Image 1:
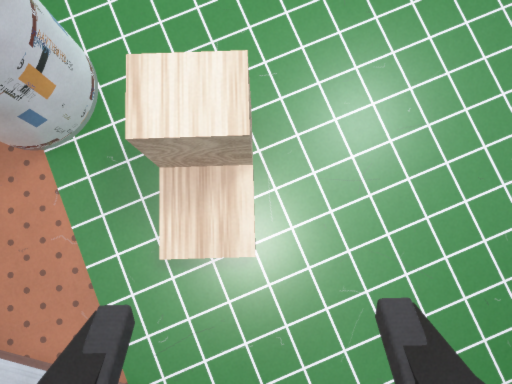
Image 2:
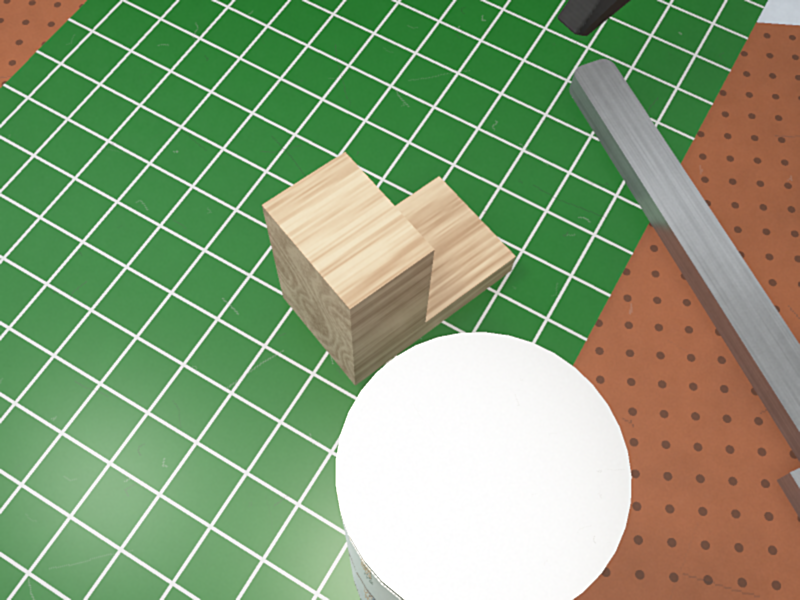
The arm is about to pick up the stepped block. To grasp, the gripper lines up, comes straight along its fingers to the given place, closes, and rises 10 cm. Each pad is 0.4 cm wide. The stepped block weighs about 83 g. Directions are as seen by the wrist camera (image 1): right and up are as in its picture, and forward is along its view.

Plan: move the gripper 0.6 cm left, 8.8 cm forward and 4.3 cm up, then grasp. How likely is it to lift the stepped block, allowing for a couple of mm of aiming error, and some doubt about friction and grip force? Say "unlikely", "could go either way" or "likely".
unlikely

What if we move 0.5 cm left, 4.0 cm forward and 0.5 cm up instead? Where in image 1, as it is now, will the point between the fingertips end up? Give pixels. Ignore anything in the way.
[240, 266]

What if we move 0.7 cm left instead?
[228, 310]

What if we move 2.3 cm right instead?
[346, 310]

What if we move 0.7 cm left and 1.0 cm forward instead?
[227, 301]

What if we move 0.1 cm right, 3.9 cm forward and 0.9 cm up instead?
[256, 254]
